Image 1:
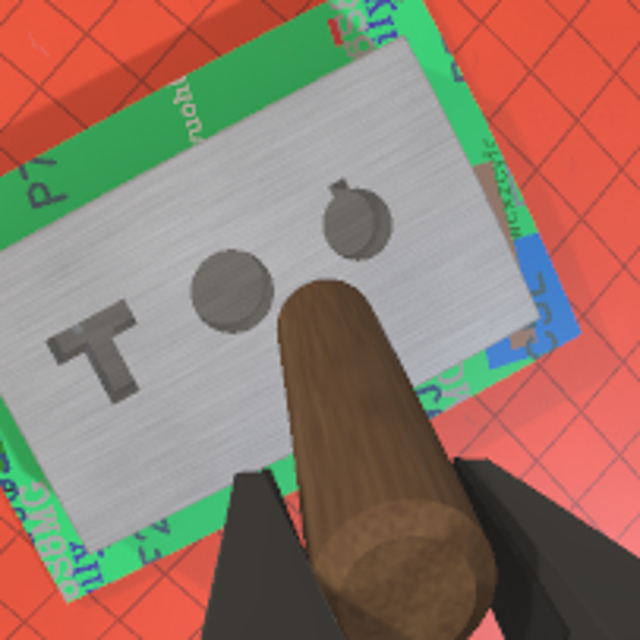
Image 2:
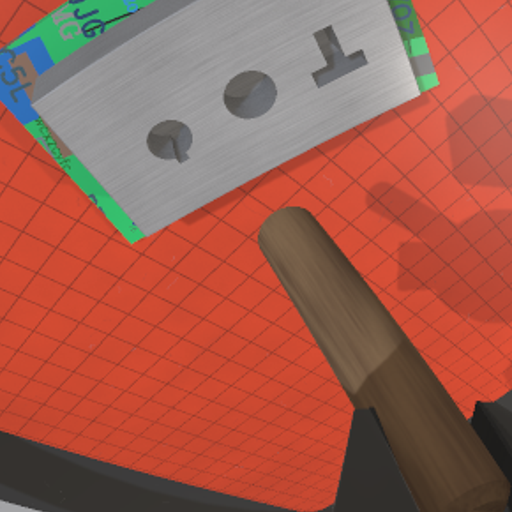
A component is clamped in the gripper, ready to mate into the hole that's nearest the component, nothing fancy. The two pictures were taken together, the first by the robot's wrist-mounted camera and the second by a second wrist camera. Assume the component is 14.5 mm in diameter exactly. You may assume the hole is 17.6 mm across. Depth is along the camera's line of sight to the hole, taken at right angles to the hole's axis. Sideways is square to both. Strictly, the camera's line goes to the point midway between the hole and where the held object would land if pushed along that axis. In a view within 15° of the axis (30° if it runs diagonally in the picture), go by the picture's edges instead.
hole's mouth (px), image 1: (232, 291)
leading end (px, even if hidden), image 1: (325, 325)
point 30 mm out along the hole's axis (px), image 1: (247, 306)
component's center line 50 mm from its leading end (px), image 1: (364, 449)
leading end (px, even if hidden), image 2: (284, 229)
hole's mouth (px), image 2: (250, 95)
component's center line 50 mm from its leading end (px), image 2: (384, 376)
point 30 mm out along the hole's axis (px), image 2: (273, 139)
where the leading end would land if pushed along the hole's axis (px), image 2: (228, 100)
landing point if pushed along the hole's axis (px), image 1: (266, 285)
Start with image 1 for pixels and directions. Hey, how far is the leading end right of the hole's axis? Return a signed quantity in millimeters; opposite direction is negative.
7
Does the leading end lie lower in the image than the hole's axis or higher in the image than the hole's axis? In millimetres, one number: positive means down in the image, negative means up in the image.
-2
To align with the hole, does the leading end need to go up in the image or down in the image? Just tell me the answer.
down
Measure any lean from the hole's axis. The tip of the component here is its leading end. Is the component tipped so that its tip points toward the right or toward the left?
Its tip points toward the right.
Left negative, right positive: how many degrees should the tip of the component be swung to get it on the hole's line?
-5°
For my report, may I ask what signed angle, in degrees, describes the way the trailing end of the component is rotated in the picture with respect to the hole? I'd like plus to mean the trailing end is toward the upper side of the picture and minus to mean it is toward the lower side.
-8°
